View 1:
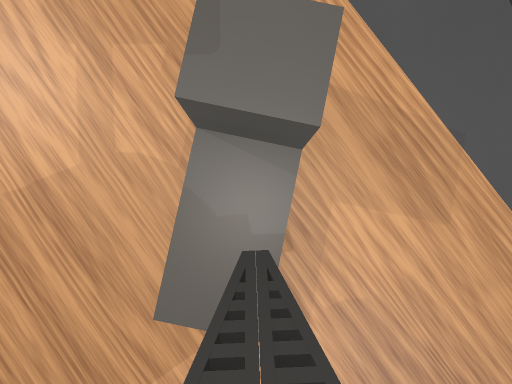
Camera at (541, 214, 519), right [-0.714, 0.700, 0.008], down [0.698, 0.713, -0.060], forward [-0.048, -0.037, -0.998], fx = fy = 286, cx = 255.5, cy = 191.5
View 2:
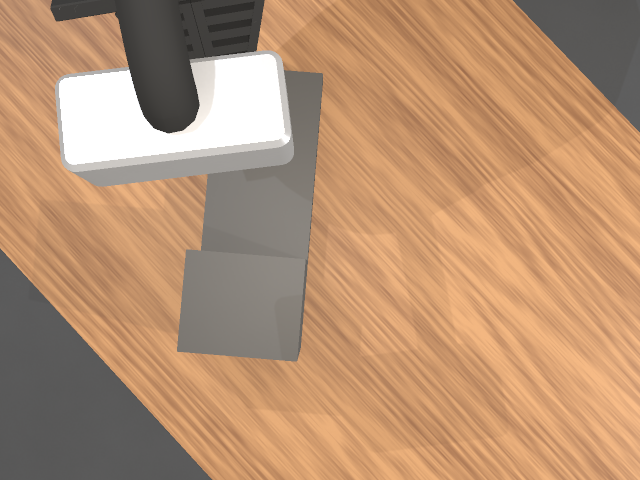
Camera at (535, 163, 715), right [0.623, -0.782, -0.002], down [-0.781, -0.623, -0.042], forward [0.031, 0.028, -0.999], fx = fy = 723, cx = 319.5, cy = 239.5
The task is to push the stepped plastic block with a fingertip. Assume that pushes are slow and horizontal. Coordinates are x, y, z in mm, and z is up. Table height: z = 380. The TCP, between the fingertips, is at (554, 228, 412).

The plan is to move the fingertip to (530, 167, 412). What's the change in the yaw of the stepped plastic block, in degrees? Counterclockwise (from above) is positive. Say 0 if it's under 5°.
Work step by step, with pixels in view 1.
The push goes from (255, 262) to (190, 99).
In view 1, it goes mostly up.
The center of mass is at (247, 145). Projected to the push's height, it's at (246, 137).
The push's line passes left of the center of mass.
Pushing up, left of the center of mass, turns it clockwise.
Answer: -8

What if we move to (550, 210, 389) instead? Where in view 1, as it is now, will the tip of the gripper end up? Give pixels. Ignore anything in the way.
(234, 217)
